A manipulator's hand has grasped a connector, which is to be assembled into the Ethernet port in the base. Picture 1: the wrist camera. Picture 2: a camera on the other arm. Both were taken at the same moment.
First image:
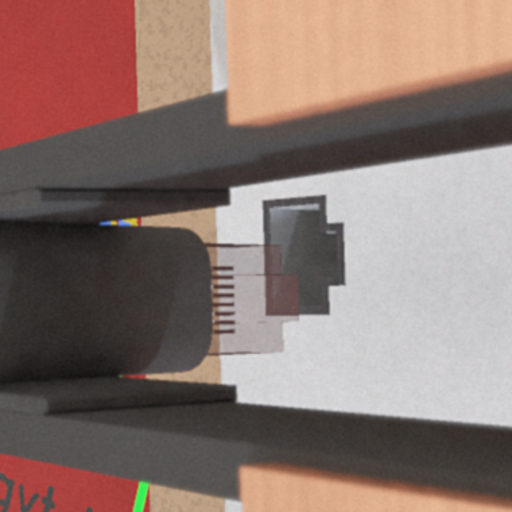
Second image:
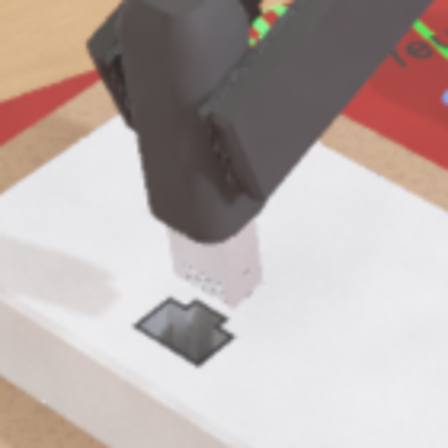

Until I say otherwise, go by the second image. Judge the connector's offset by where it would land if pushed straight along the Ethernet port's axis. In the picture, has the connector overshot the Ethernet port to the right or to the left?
It has overshot to the right.
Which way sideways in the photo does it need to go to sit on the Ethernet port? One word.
left
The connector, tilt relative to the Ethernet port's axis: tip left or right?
Right
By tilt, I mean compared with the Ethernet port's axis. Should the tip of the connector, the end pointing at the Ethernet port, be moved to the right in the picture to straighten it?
No
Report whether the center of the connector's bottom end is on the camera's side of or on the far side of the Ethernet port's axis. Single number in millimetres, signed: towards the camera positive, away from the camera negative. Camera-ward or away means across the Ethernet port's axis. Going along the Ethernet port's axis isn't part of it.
+1
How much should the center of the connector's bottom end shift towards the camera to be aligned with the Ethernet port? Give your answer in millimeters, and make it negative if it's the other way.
-1
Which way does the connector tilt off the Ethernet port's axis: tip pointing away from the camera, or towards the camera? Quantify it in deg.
Away, 3°
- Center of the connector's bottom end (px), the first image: (260, 299)
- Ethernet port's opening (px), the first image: (295, 256)
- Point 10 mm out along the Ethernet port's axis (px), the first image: (245, 256)
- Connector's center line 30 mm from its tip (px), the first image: (56, 301)
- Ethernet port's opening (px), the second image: (184, 331)
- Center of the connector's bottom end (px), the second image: (218, 279)
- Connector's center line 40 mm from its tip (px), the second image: (188, 65)
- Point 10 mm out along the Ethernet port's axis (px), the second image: (181, 283)
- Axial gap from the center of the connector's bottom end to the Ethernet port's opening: 12 mm
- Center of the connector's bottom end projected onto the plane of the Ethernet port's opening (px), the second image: (221, 335)
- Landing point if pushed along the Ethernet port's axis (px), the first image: (318, 297)
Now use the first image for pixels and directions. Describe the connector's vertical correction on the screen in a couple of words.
Move it up
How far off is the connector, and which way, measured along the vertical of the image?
5 mm toward the bottom
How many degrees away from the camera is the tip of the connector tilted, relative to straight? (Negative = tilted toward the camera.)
-5°
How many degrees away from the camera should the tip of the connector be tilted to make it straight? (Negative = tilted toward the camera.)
5°
